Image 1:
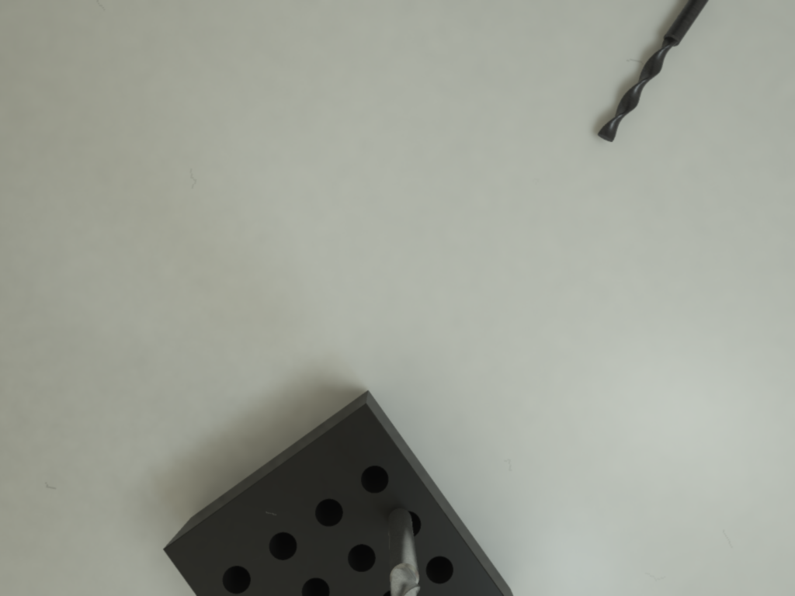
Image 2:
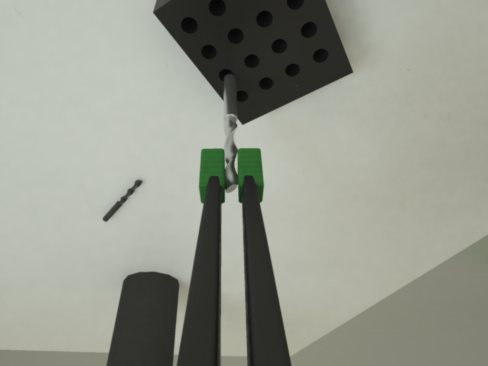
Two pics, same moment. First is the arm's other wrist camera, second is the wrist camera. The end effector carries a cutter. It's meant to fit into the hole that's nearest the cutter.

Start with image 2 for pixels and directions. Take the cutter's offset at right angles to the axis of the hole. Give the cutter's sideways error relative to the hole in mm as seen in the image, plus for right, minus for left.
+2 mm

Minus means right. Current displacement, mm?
-2 mm

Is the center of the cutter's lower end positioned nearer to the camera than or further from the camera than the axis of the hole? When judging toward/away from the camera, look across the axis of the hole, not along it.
further

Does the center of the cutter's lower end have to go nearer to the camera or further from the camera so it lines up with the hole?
nearer
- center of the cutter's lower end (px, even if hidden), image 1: (399, 518)
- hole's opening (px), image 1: (407, 524)
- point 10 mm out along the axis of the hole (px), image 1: (408, 540)
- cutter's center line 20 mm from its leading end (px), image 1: (402, 550)
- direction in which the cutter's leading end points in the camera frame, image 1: [-0.03, 0.01, 1.00]
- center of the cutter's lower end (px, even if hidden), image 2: (229, 78)
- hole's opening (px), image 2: (226, 75)
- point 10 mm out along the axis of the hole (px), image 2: (226, 86)
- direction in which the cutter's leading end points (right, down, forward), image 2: [-0.04, -0.77, 0.64]
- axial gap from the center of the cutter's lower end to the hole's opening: 0 mm
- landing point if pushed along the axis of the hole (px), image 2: (229, 78)
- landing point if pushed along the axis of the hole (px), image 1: (399, 518)

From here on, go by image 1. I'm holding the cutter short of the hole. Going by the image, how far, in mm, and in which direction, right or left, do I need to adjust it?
2 mm, right
